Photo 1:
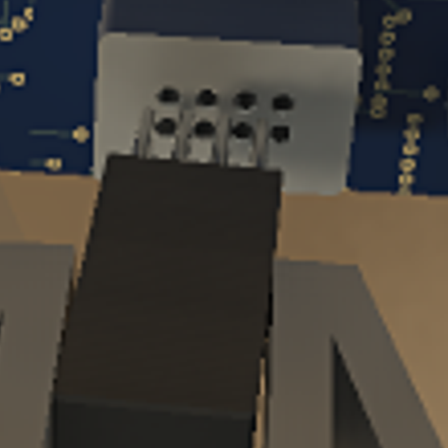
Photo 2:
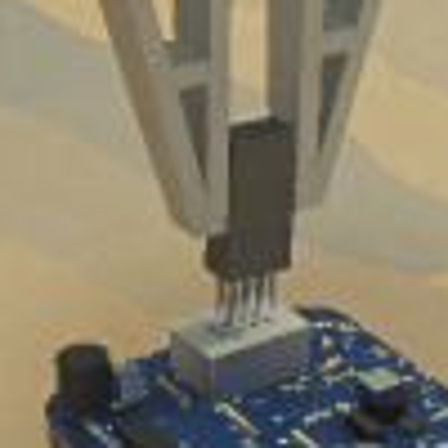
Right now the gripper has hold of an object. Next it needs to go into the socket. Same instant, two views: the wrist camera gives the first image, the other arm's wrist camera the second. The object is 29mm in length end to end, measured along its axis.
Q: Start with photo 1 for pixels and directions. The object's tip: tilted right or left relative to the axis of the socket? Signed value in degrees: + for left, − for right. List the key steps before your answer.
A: Tip at (204, 133)
20 mm back along its center line: (170, 333)
If it were straight, that would be at (197, 335)
The difference has a component of 27.7 px left
At about 17.07 px/mm, that's 27.7 / 17.07 = 1.6 mm
Its rear end leans asin(1.6 / 20) = 5° that way, so its tip points right
Final answer: -5

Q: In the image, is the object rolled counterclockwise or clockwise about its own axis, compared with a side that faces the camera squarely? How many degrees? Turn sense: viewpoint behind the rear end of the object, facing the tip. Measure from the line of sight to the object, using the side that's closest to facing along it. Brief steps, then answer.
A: Across its tip, its midline runs from (141, 127) to (266, 140)
Square to the camera, that would run from (142, 123) to (266, 144)
So it's rolled about 5° counterclockwise
Final answer: 5° counterclockwise

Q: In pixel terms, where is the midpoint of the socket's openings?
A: (225, 116)

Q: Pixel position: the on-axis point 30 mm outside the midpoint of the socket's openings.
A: (219, 434)

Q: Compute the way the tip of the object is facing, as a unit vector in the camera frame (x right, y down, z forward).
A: [0.03, -0.55, 0.83]

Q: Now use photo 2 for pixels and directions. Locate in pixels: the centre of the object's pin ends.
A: (245, 310)

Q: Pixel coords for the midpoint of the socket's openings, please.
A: (239, 324)

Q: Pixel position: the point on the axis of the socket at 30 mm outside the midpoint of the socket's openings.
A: (233, 141)

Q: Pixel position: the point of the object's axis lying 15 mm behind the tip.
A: (249, 219)

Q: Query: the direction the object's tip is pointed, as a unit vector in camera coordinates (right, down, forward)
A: [-0.11, 0.88, 0.46]

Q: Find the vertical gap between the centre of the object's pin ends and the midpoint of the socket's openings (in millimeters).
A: 1.7

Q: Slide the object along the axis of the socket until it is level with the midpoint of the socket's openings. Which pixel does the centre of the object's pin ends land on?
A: (245, 320)

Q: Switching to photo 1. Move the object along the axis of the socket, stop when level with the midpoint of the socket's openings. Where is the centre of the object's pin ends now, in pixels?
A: (204, 119)

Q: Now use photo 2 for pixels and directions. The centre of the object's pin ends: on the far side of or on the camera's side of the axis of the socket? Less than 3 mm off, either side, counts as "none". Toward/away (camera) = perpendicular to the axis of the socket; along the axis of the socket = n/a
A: none
